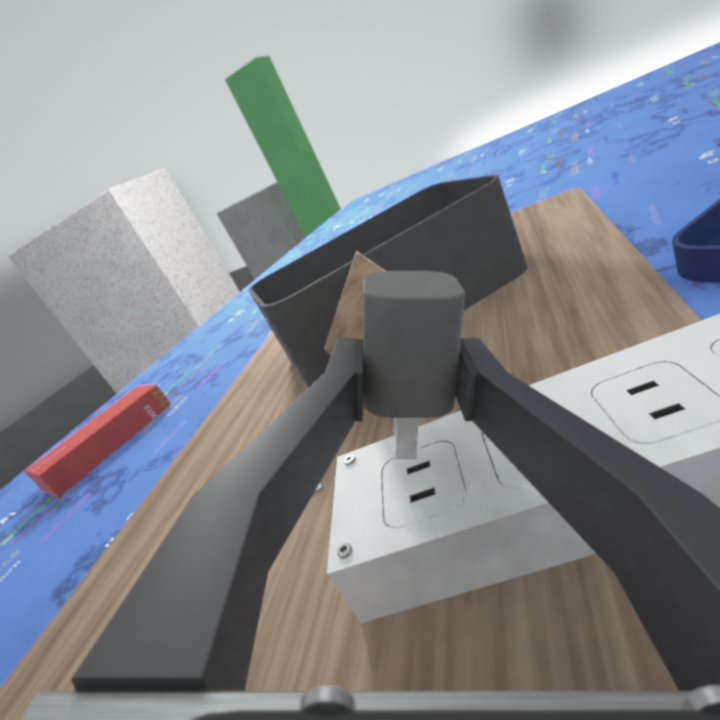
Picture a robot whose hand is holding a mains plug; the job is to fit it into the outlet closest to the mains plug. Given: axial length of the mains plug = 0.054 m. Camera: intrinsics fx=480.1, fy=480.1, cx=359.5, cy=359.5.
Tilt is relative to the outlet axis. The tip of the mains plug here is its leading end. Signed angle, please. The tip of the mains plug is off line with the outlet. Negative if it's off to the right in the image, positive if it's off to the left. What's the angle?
25°
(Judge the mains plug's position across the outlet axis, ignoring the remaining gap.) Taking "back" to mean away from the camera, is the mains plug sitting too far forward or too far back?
too far back
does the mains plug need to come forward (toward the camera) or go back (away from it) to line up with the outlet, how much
forward, 9.2 mm
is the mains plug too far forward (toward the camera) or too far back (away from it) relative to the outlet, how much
too far back, 9.2 mm
